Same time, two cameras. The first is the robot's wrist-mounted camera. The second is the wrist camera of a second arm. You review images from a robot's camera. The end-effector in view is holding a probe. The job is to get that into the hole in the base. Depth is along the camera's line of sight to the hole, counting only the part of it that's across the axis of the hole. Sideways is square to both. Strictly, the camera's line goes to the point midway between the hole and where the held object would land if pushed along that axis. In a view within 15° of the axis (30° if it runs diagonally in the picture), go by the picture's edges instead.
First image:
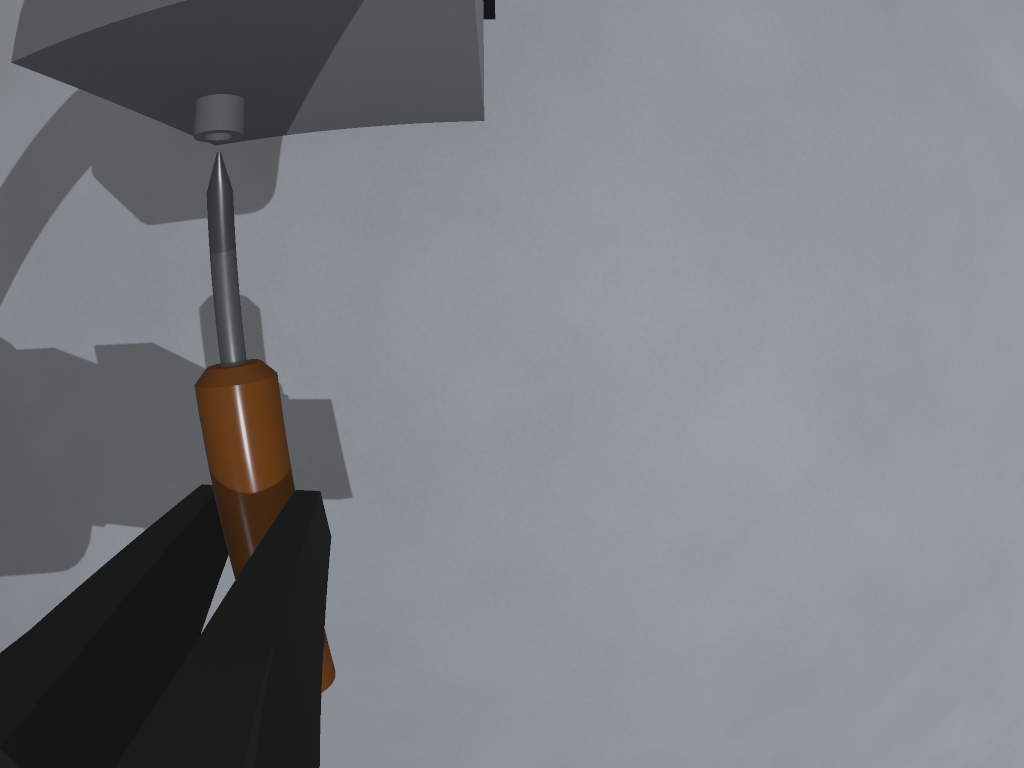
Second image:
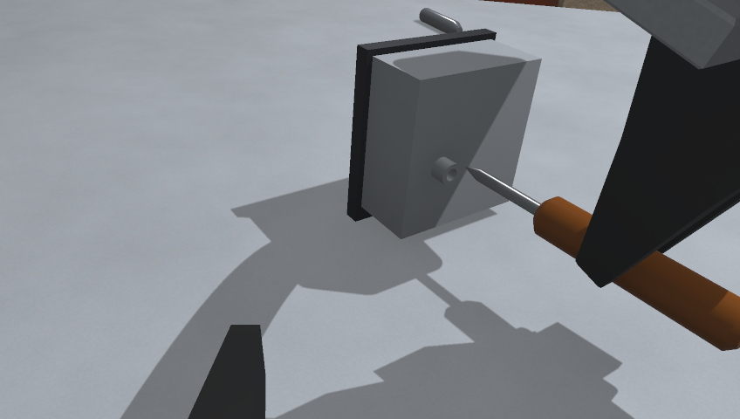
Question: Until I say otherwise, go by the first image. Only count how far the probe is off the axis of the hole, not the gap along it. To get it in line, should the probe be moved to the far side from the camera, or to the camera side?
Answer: To the far side from the camera, 4.3 mm.
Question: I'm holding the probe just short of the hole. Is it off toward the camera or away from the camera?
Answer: It's off toward the camera.
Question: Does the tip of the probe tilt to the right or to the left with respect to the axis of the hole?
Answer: left
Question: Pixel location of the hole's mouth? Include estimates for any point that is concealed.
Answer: (218, 136)
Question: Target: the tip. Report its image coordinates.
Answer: (218, 152)
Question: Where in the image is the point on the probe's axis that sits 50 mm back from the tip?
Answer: (258, 511)
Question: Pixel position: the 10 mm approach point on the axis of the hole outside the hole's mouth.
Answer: (216, 205)
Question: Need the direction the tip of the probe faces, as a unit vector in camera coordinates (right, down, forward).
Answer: [-0.06, -0.98, -0.20]
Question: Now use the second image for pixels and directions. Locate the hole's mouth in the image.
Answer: (451, 175)
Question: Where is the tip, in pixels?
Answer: (466, 167)
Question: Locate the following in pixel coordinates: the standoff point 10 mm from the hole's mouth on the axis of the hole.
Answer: (474, 189)
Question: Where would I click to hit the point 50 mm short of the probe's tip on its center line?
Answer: (612, 253)
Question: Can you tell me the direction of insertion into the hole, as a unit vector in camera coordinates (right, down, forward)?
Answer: [-0.57, -0.47, 0.67]
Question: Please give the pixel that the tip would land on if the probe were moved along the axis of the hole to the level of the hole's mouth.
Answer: (458, 162)
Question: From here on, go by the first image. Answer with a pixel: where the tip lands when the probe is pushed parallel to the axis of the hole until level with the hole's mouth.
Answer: (219, 128)
